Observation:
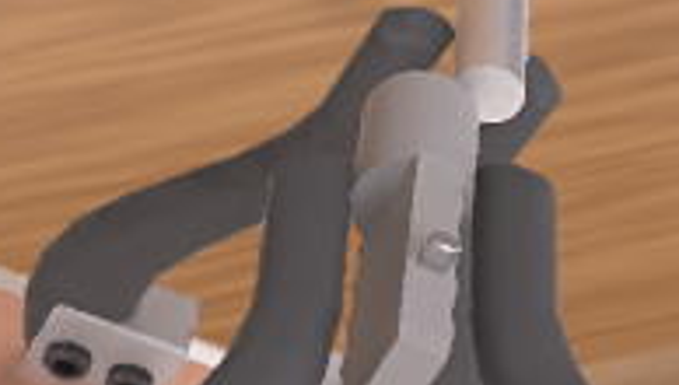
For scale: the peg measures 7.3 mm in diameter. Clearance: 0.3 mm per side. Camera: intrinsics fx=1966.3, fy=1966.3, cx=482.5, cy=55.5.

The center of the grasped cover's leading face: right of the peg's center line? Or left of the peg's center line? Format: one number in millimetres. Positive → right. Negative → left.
-6.2
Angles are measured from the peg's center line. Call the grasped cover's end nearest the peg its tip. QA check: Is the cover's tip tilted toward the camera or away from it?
The tip is tilted 6° away from the camera.
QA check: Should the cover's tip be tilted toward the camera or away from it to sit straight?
The tip should be tilted 6° toward the camera.
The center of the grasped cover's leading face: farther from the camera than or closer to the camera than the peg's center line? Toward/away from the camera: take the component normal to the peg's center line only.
farther
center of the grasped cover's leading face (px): (421,117)
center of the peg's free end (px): (487,94)
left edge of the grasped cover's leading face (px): (363,112)
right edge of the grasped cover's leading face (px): (478,122)
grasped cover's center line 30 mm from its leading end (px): (398,322)
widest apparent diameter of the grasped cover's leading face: 116 px
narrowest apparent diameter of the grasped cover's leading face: 94 px
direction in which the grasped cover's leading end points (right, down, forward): [0.04, -0.55, 0.83]
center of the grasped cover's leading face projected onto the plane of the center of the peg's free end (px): (422,105)
